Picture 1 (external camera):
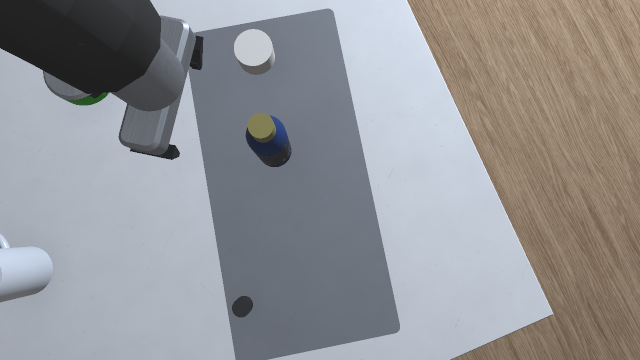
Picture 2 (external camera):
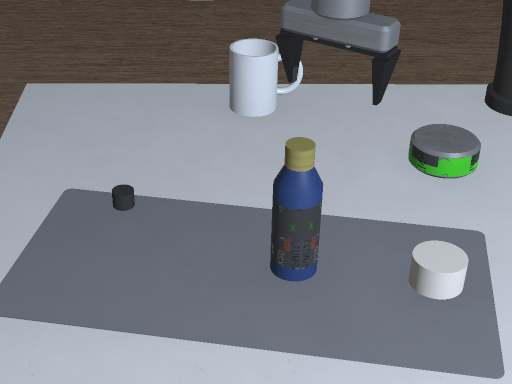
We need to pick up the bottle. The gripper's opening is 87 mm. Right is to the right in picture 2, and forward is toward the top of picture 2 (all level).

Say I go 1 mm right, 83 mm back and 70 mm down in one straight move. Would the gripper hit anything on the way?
Yes.
